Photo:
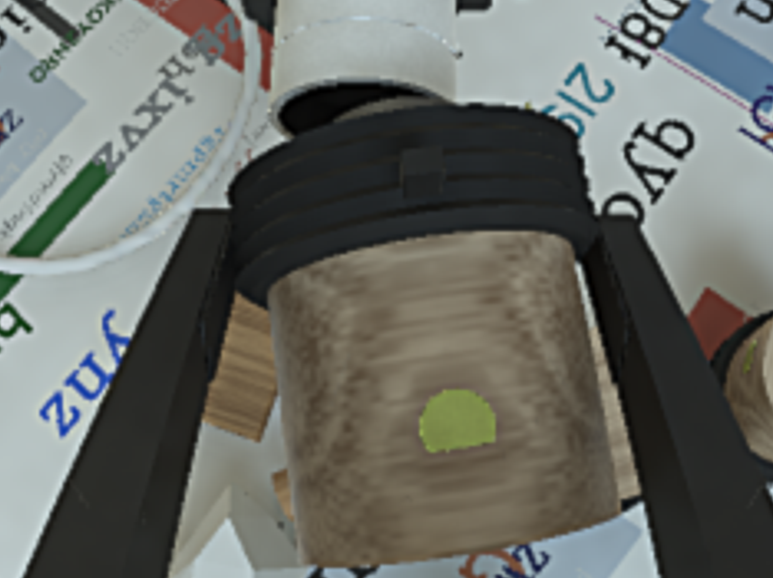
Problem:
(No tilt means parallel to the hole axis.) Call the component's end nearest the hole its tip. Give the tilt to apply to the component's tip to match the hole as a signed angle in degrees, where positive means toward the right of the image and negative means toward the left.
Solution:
+9°

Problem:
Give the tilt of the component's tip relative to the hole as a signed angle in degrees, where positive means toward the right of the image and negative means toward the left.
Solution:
-9°

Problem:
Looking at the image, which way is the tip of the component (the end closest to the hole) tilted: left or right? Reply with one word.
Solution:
left

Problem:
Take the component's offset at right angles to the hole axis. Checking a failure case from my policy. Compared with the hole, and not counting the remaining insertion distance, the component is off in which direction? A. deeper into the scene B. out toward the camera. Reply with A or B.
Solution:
B

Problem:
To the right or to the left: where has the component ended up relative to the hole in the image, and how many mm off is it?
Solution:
To the right, 5.2 mm
